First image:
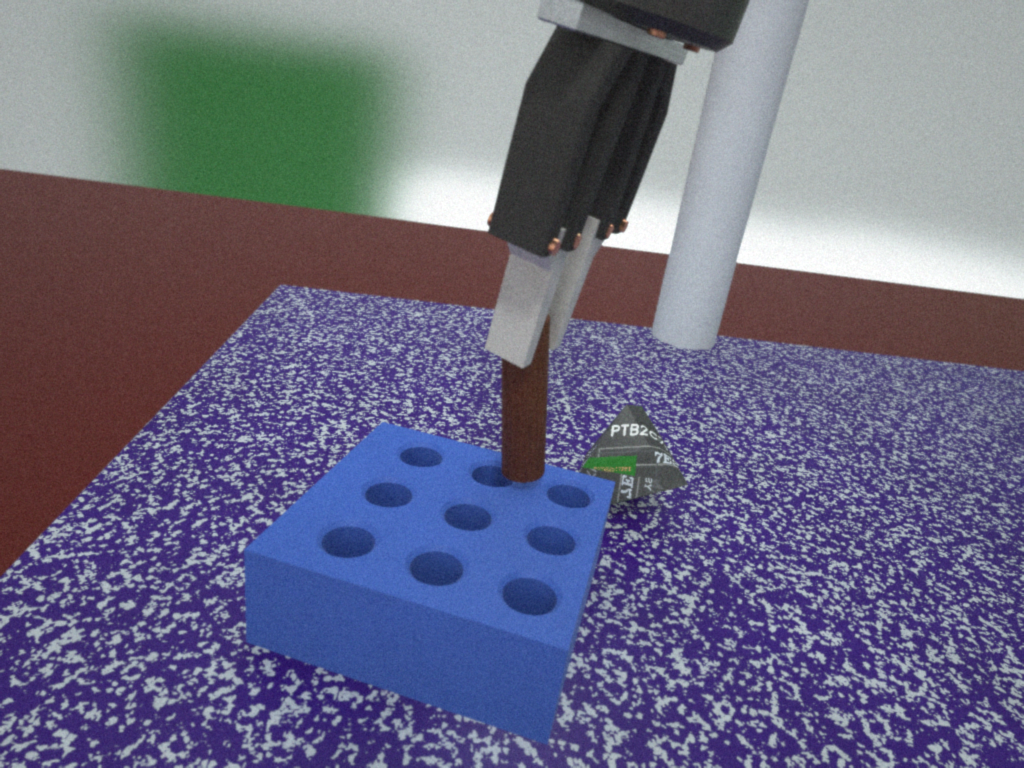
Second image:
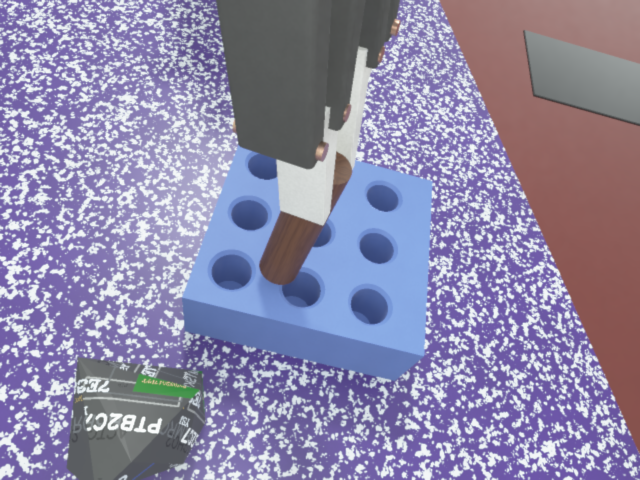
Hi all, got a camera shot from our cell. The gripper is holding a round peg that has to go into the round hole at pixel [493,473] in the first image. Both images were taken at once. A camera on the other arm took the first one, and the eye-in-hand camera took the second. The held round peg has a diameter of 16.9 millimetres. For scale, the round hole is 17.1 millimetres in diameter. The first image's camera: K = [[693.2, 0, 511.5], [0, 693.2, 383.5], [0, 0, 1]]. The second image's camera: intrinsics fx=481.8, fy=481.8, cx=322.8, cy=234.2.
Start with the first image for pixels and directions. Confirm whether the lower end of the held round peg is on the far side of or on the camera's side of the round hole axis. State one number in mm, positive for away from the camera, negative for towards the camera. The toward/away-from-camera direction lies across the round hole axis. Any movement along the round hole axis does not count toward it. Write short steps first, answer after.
The first image: bottom at [523, 470], round hole at [493, 473]
The second image: bottom at [278, 267], round hole at [302, 287]
Let g be the gap along the axis, d the offset away from the first image's camera, and s the offset to the right in the first image
s ≈ 11.2 mm
In the first image it looks 2.8 mm out along the axis: 0.86 g + 0.51 d - 0.01 s = 2.8
In the second image it looks 4.2 mm out along the axis: 0.47 g - 0.83 d - 0.3 s = 4.2
Solving: g = 6.6 mm, d = -5.4 mm
Answer: -5.4
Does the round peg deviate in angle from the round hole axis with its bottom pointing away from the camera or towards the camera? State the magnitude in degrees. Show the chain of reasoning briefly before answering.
Bottom at [523, 470]
30 mm back along its center line: [524, 402]
If it were straight, that would be at [534, 400]
The difference has a component of 2.5 px towards the camera
At about 1.13 px/mm, that's 2.5 / 1.13 = 2.2 mm
Its upper end leans asin(2.2 / 30) = 4° that way, so its bottom points away from the camera
Answer: away, 4°
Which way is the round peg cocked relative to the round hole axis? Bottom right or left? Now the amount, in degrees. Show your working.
Bottom at [523, 470]
30 mm back along its center line: [524, 402]
If it were straight, that would be at [534, 400]
The difference has a component of 9.8 px left
At about 2.72 px/mm, that's 9.8 / 2.72 = 3.6 mm
Its upper end leans asin(3.6 / 30) = 7° that way, so its bottom points right
Answer: right, 7°
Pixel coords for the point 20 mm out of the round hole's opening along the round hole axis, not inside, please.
[500, 428]
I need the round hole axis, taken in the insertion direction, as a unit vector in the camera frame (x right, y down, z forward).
[-0.13, 0.91, 0.40]
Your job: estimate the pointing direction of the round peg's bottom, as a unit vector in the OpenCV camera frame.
[-0.01, 0.89, 0.46]
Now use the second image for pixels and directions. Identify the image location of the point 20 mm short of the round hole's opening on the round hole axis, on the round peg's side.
[310, 265]
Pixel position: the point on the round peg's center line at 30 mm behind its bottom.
[298, 225]
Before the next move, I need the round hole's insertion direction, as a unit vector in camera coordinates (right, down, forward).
[-0.21, 0.53, 0.82]
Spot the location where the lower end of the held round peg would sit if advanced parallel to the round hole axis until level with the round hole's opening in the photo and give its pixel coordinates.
[276, 274]
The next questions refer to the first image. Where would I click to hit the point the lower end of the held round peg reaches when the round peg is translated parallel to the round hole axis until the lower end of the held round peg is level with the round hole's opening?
[520, 484]
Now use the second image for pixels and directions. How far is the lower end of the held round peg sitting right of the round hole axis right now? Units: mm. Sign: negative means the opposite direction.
-12.2
